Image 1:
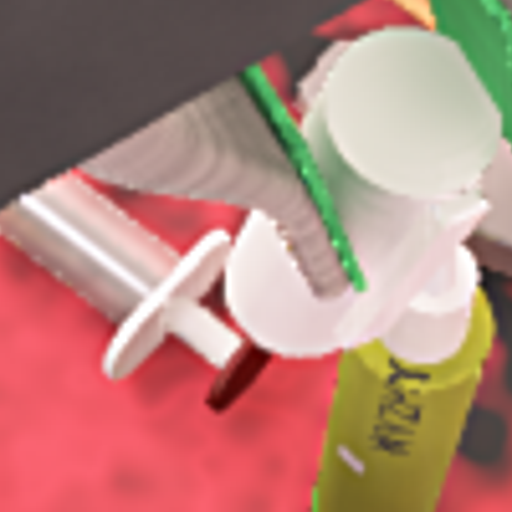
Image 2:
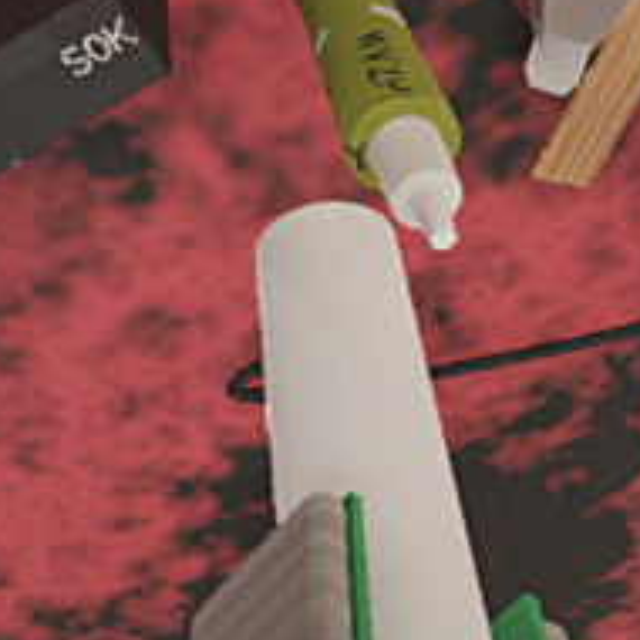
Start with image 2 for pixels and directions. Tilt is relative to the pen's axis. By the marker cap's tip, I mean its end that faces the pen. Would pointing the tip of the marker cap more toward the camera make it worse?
Yes

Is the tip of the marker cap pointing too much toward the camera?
Yes

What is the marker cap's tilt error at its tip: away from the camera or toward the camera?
The tip is off by 9° toward the camera.

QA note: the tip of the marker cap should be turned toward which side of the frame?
Left

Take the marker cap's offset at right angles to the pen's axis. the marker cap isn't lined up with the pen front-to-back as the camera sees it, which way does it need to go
back, away from the camera

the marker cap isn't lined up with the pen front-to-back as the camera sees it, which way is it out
forward, toward the camera

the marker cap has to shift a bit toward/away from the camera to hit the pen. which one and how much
away, 16 mm

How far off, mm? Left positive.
14 mm
